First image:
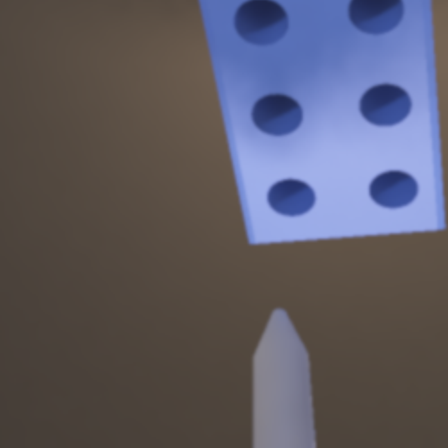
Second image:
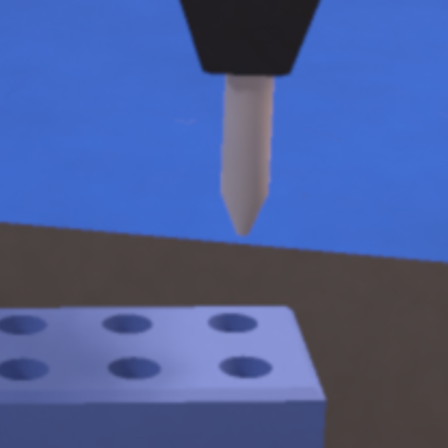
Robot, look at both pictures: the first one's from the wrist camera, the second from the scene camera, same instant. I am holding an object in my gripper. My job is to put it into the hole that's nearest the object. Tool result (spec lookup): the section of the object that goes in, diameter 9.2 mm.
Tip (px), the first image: (279, 313)
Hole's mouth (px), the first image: (291, 197)
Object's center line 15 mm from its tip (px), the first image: (282, 401)
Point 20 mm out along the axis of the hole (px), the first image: (288, 278)
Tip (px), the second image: (242, 233)
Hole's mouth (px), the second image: (245, 367)
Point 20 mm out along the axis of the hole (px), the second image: (249, 273)
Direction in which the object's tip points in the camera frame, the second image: [-0.02, 0.97, 0.25]
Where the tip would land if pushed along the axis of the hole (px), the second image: (237, 369)
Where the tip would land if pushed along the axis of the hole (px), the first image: (284, 191)
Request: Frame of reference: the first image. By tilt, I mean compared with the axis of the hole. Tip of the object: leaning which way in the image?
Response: Left
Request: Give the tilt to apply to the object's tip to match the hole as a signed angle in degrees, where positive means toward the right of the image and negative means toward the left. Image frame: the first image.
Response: +5°
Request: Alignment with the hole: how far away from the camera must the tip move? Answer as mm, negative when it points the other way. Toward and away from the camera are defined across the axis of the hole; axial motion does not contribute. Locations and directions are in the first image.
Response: 1.6
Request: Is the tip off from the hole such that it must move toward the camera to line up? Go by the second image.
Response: No
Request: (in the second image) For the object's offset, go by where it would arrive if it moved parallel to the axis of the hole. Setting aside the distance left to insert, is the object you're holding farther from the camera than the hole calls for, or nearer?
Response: Nearer
